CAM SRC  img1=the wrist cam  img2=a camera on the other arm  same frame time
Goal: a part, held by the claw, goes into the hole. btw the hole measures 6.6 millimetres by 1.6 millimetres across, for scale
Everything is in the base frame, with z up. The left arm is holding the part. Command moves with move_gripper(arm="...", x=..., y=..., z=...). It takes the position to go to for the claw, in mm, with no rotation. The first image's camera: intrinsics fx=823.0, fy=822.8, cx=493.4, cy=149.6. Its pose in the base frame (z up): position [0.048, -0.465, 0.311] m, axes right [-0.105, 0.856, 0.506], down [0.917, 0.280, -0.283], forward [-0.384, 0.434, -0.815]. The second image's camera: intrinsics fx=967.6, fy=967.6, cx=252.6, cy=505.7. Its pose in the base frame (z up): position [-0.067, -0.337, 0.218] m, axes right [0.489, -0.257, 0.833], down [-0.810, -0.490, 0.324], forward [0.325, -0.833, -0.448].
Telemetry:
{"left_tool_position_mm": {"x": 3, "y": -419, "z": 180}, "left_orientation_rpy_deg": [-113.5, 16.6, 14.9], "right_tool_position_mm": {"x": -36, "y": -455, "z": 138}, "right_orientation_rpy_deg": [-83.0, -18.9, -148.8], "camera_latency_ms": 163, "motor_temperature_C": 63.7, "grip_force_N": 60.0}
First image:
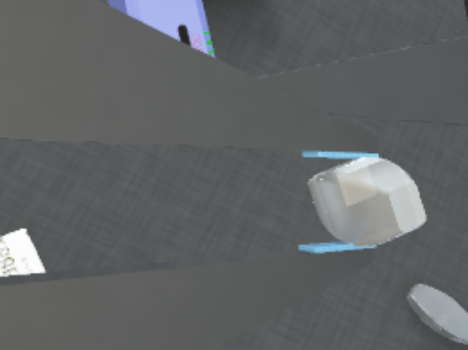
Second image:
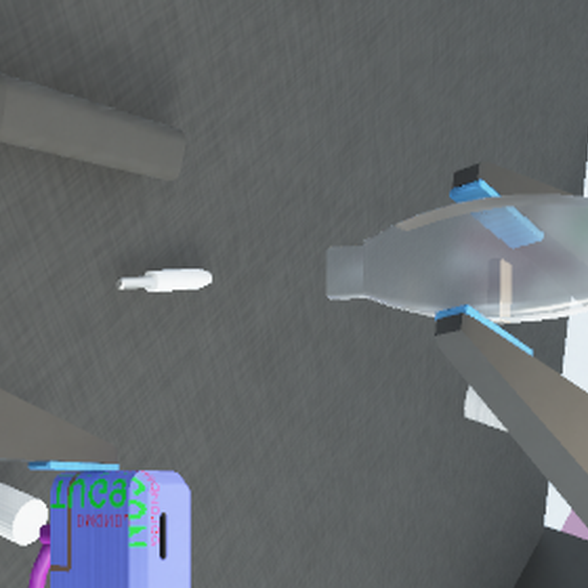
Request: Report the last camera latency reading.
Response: 163 ms

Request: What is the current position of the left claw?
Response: {"x": 3, "y": -419, "z": 180}

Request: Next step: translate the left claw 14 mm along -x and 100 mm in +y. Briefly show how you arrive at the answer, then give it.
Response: Now at {"x": 3, "y": -419, "z": 180}
Move by {"x": -14, "y": 100, "z": 0}
x: 3 - 14 = -11
y: -419 + 100 = -319
z: 180 + 0 = 180
So: move_gripper(arm="left", x=-11, y=-319, z=180)

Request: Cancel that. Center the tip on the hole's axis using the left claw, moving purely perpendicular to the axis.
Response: move_gripper(arm="left", x=-19, y=-442, z=191)
